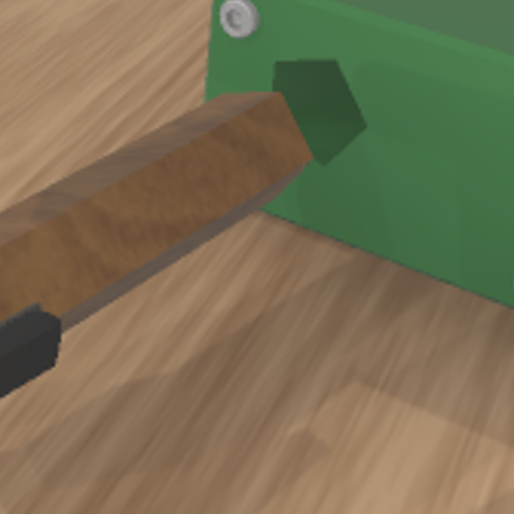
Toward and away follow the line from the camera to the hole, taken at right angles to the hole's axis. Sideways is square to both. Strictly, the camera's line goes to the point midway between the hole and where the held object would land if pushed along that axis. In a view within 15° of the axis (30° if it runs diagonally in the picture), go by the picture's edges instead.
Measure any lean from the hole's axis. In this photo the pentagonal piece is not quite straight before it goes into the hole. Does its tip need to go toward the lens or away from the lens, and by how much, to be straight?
Away from the lens, 2.9°
